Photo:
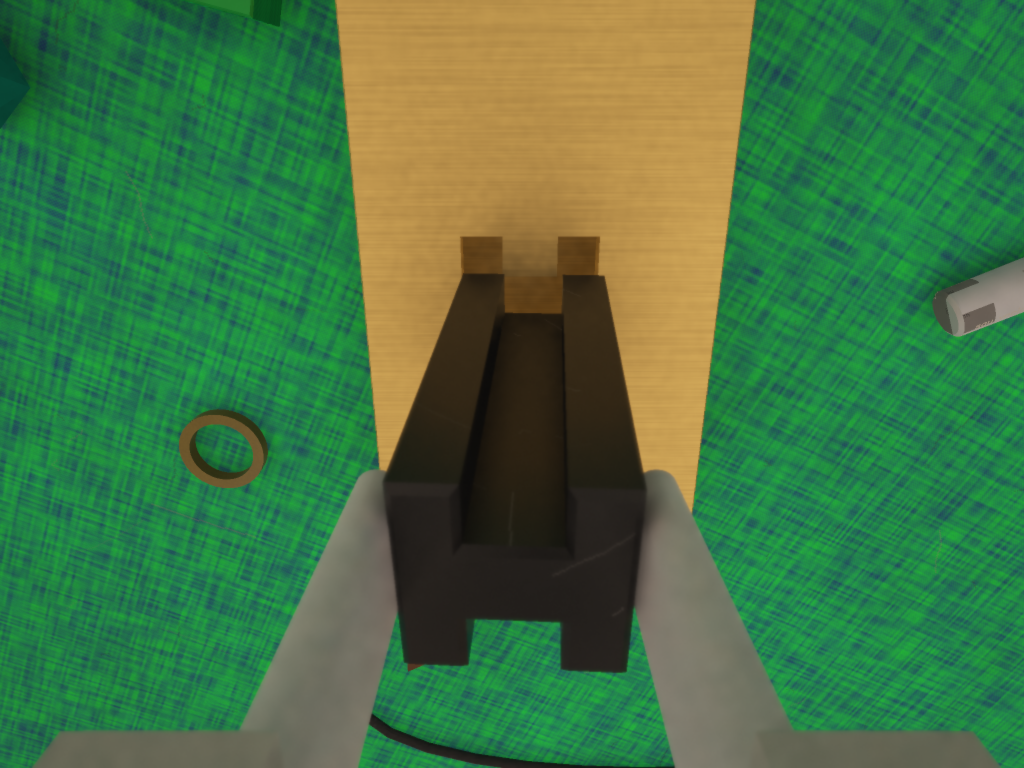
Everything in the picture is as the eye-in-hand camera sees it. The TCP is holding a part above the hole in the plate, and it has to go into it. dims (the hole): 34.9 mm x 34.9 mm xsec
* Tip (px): (532, 337)
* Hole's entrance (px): (529, 304)
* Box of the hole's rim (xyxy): [460, 236, 599, 366]
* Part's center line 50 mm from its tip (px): (524, 441)
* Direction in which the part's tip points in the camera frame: [0.05, -0.47, 0.88]
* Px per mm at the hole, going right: 3.8
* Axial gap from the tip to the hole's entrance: 4.6 mm
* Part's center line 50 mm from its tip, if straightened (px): (538, 423)
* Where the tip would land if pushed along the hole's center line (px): (532, 331)
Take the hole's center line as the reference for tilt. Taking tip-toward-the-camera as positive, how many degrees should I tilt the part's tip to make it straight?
-4 degrees
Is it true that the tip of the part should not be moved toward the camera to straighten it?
Yes
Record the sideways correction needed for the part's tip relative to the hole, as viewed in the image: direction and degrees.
Left, 3°
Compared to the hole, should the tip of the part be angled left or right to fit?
Left.
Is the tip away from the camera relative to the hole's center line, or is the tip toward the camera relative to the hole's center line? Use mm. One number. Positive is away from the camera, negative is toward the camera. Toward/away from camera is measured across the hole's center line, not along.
7.5
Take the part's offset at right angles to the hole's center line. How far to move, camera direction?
7.5 mm toward the camera.
